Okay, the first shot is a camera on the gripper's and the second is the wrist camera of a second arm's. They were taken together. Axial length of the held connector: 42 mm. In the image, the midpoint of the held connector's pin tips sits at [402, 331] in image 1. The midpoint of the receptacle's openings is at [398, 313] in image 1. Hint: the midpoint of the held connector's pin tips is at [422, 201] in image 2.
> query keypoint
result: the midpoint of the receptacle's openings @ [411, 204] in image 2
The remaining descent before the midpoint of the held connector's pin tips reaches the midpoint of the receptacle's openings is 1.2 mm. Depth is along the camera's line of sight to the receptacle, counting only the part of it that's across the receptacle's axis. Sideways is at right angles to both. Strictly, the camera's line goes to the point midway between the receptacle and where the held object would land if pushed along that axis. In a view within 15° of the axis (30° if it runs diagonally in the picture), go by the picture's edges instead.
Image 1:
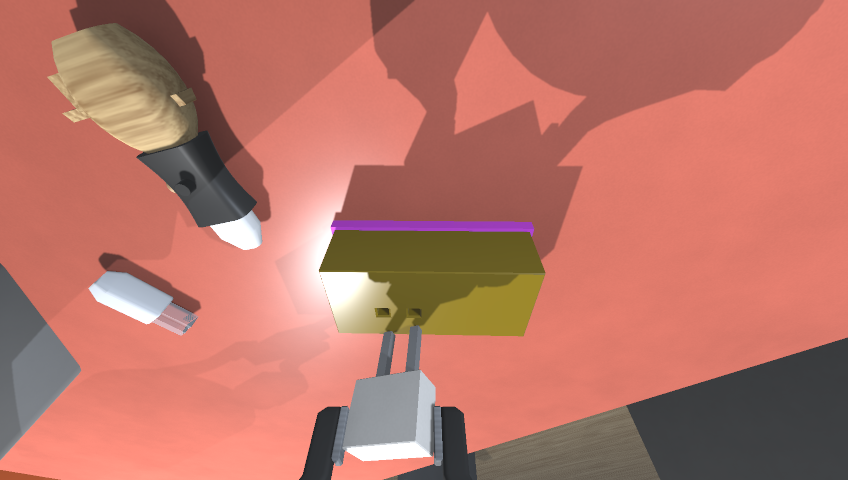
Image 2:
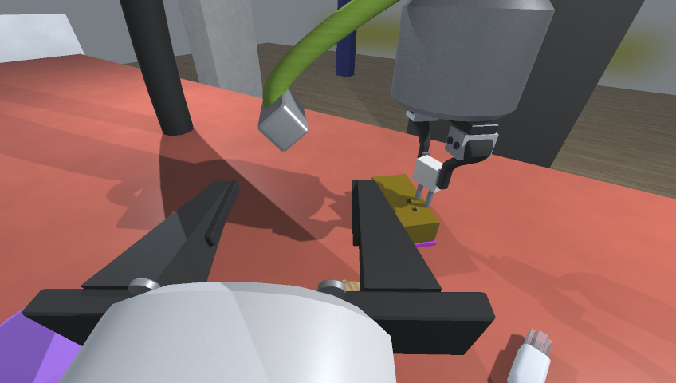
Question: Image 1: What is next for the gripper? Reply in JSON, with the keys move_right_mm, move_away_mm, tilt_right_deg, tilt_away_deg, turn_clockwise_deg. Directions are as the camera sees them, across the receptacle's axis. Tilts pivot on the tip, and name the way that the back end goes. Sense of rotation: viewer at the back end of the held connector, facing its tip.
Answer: {"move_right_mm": -2.4, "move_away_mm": -10.2, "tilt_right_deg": 2, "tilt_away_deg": 0, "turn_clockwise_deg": 24}
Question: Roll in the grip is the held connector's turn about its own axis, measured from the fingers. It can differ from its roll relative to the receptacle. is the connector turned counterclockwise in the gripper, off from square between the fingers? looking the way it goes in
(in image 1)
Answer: yes
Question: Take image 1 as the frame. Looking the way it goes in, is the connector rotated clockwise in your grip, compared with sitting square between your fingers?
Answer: No
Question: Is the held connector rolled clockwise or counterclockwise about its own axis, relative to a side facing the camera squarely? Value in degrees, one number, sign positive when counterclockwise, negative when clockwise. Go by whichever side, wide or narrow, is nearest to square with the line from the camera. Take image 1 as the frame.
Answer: +31
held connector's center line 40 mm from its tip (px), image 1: [387, 445]
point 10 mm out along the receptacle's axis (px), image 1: [396, 336]
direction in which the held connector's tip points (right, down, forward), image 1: [0.06, -0.63, 0.77]
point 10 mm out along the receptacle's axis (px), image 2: [414, 195]
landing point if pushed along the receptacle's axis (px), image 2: [422, 202]
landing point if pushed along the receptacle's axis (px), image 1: [402, 328]
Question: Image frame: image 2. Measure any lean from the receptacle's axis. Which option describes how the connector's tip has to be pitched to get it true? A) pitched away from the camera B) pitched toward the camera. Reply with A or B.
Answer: B
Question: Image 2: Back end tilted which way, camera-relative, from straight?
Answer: Toward the camera.
